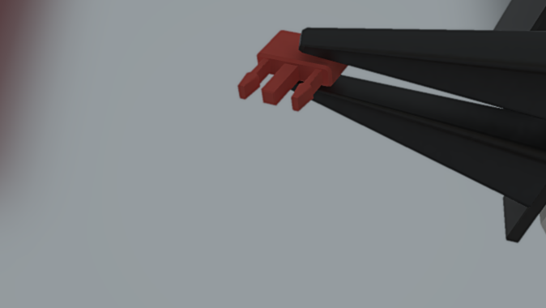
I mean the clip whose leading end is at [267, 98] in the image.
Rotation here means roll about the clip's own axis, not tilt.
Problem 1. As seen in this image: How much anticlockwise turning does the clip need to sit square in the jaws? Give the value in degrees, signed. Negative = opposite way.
-23
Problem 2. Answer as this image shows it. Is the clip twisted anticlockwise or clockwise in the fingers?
Anticlockwise
